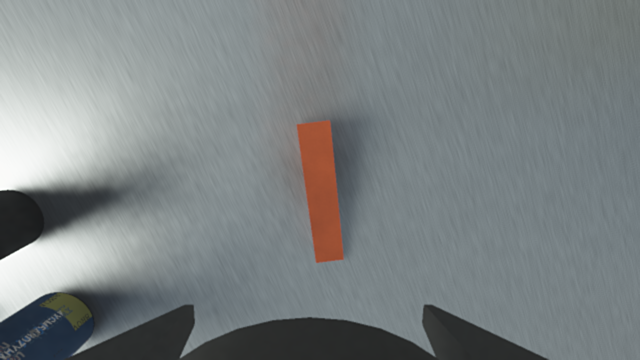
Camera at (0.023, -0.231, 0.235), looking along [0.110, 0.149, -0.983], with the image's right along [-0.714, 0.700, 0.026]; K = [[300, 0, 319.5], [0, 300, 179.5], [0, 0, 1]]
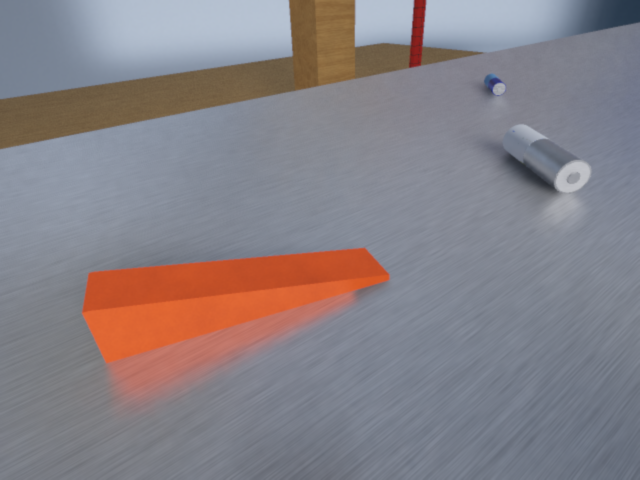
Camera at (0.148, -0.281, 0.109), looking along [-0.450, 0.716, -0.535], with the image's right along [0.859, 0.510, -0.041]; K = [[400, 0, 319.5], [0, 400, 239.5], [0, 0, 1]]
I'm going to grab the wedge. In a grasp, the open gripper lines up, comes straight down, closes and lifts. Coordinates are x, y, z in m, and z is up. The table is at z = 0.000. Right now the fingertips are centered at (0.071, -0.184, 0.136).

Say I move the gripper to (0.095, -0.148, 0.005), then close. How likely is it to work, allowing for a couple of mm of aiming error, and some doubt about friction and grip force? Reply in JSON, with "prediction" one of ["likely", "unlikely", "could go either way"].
{"prediction": "could go either way"}
